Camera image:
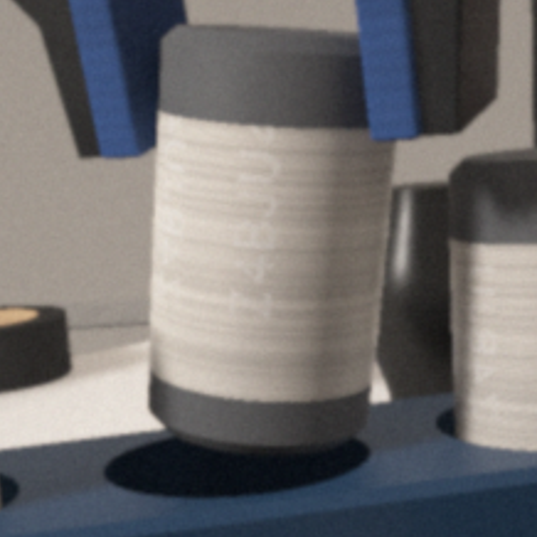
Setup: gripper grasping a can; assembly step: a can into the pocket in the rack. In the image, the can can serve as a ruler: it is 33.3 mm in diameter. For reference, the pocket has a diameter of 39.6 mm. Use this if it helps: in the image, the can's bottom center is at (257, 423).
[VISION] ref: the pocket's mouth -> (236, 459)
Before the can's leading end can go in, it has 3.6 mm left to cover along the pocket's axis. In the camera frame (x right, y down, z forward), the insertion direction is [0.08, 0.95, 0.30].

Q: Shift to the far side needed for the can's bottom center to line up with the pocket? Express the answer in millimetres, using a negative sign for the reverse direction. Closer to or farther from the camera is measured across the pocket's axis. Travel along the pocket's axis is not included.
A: -7
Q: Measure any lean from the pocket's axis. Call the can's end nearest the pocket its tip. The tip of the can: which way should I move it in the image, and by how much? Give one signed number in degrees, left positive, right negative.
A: -8°
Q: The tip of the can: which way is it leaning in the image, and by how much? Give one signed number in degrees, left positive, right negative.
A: 8°
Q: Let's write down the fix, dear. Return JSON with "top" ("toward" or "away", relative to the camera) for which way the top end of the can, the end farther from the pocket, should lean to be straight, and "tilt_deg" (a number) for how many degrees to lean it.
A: {"top": "away", "tilt_deg": 4}
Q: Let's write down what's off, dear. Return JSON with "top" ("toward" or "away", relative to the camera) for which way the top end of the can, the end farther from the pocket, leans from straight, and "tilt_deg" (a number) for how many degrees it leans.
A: {"top": "toward", "tilt_deg": 4}
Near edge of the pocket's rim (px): (237, 497)
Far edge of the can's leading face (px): (255, 395)
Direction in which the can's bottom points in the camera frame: [-0.05, 0.93, 0.37]
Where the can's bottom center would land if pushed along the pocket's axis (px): (258, 446)
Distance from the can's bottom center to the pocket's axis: 8 mm
